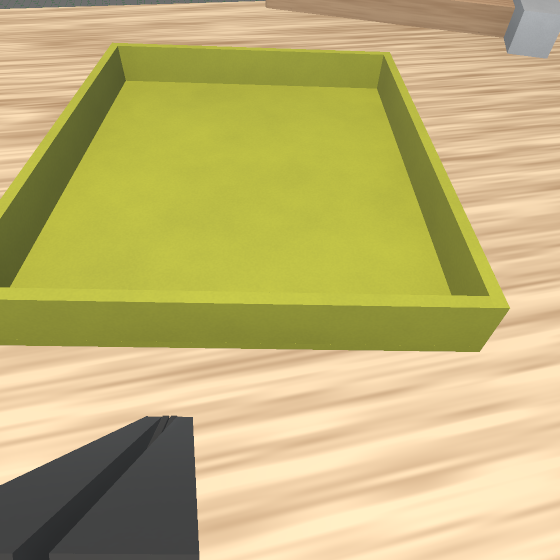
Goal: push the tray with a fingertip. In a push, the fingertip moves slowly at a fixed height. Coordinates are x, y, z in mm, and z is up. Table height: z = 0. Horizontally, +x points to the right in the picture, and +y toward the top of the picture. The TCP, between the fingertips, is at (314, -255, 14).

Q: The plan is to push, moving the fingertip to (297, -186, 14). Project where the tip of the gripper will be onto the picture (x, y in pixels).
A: (156, 219)

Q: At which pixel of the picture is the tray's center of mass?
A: (244, 164)

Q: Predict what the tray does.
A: It slides, and turns clockwise by about 10° (seen from above).
